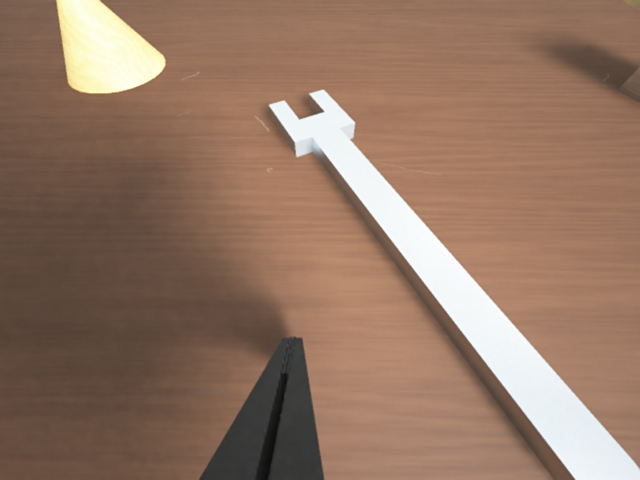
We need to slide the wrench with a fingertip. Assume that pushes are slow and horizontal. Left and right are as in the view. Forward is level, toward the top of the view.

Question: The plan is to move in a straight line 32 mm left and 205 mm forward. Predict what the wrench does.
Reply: It slides along with almost no turn.

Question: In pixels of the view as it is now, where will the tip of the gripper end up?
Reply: [267, 73]

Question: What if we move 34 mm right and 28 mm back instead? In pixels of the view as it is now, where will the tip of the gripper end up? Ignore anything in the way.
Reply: [396, 447]
